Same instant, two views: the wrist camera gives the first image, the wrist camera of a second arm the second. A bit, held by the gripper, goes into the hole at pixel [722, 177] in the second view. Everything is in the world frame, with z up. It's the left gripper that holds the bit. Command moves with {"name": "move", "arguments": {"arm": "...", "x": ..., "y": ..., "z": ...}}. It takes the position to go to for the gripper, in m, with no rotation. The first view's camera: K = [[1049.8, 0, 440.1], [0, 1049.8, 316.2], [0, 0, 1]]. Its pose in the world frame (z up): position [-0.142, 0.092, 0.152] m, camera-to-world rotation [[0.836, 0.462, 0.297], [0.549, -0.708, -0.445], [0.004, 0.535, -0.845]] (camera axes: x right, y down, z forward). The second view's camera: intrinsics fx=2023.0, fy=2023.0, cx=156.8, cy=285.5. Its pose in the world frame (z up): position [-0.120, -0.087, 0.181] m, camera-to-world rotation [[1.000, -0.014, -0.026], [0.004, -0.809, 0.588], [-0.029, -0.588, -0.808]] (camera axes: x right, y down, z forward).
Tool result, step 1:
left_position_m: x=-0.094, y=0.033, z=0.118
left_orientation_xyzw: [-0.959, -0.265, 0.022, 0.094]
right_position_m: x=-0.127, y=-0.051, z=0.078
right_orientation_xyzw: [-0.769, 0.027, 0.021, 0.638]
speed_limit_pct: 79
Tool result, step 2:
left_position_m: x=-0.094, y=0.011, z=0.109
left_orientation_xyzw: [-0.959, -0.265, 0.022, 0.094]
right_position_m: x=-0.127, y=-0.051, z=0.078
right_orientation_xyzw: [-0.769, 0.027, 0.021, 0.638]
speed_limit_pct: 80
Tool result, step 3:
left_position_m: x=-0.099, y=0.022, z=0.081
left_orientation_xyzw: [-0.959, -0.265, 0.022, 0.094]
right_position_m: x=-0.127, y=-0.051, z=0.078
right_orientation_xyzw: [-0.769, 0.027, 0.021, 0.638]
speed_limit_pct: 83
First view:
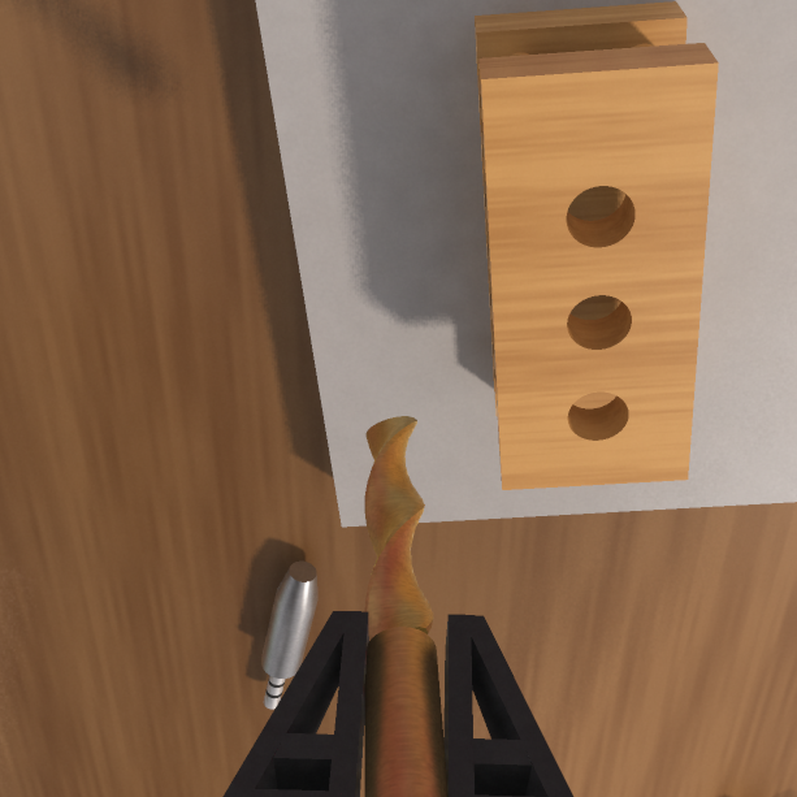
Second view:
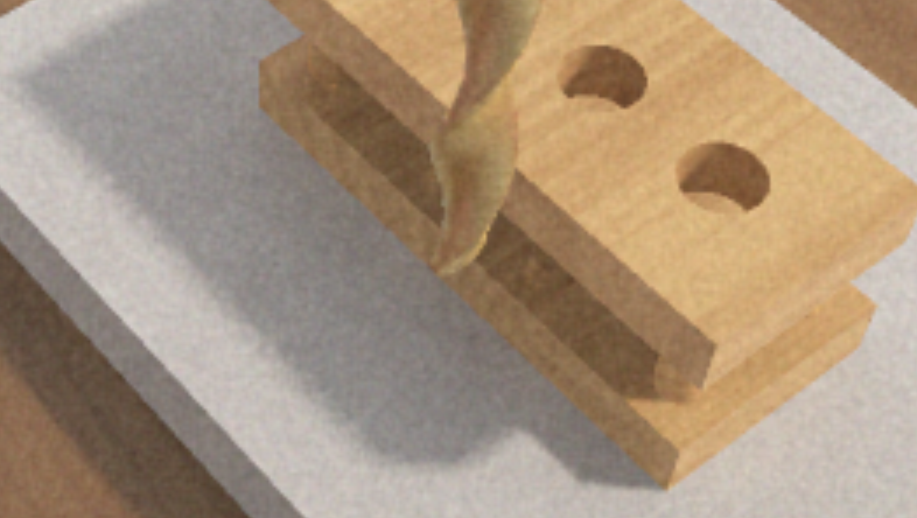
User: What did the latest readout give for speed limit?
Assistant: 83%
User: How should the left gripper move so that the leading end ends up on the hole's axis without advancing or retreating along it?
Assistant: {"name": "move", "arguments": {"arm": "left", "x": -0.073, "y": 0.035, "z": 0.081}}
